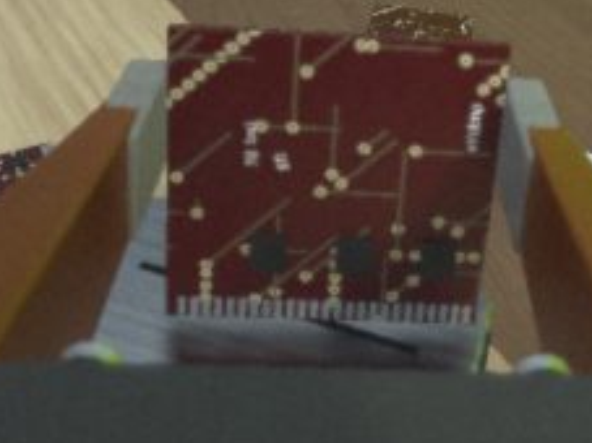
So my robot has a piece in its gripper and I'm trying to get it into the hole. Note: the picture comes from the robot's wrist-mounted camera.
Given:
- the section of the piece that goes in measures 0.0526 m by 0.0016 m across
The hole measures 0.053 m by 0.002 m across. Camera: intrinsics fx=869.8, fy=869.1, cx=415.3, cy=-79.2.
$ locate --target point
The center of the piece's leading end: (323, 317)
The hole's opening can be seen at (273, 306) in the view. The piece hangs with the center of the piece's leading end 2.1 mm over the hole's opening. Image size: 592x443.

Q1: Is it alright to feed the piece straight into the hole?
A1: Not yet. Tilt the piece's top 5° to the near side, pivoting on its leading end. Twist it 19° clockwise, as seen from its top. Shift the piece 8.7 mm left and 4.3 mm to the far side. Then guide it straight in.

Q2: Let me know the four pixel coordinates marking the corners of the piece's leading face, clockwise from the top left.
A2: (171, 309), (471, 318), (472, 325), (169, 315)

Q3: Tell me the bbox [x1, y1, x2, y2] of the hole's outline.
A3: [138, 261, 418, 355]

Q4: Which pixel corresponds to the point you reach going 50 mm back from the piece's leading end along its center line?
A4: (341, 49)

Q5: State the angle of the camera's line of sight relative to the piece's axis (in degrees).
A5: 49°

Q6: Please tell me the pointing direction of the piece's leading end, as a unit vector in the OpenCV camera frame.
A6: [-0.08, 0.96, 0.28]

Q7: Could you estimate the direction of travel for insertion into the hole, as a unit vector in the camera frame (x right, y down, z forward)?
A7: [-0.10, 0.93, 0.36]

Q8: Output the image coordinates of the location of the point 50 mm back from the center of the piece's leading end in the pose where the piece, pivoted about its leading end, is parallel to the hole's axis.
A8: (343, 63)

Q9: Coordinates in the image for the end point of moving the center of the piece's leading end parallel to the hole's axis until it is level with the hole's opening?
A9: (322, 326)

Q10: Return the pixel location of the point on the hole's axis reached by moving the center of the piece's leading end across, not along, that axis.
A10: (274, 296)
